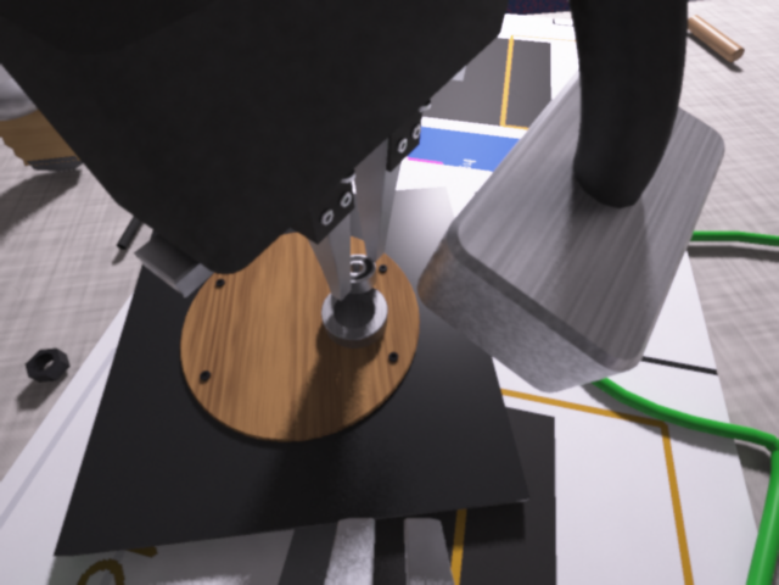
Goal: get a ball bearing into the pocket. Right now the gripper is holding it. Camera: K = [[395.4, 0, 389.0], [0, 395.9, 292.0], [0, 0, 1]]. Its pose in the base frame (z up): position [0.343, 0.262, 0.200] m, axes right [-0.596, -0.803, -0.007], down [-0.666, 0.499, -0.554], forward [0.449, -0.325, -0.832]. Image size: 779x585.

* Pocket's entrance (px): (354, 309)
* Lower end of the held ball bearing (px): (357, 279)
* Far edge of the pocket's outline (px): (352, 292)
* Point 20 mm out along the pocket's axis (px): (350, 283)
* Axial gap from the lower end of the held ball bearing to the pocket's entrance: 0.0014 m
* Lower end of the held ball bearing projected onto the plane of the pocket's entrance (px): (357, 281)
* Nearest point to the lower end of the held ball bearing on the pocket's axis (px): (354, 308)
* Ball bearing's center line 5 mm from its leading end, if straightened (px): (356, 272)
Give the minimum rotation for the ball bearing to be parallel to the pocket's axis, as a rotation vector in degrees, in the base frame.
[-3, -8, 0]
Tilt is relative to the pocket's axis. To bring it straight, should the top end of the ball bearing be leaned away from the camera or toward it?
Lean it 8.2 degrees toward the camera.
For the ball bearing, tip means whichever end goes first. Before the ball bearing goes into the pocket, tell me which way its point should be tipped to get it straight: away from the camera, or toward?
Away
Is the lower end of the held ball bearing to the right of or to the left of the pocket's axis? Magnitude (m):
0.0032 m right
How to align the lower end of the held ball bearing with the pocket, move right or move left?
Left
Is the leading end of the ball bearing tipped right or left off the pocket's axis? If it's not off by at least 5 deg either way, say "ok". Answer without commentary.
ok
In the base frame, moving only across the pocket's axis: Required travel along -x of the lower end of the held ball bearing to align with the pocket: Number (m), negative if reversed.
0.0116
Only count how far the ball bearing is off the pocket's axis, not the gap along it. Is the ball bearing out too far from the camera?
Yes
